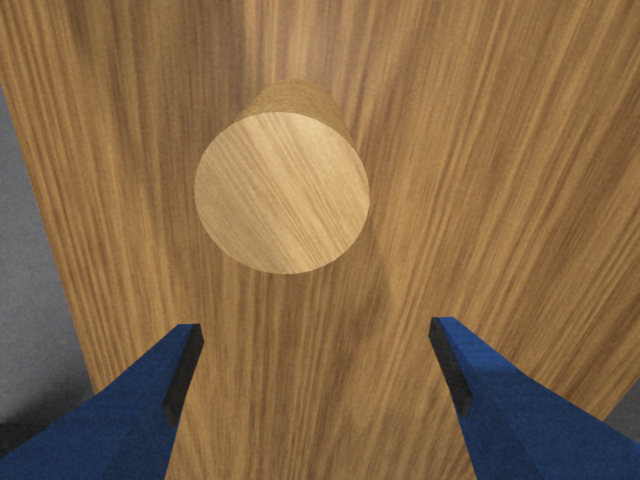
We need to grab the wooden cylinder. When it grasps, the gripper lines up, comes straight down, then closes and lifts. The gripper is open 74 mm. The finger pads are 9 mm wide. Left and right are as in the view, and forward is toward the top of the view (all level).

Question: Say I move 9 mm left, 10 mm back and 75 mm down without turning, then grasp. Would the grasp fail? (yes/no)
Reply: yes
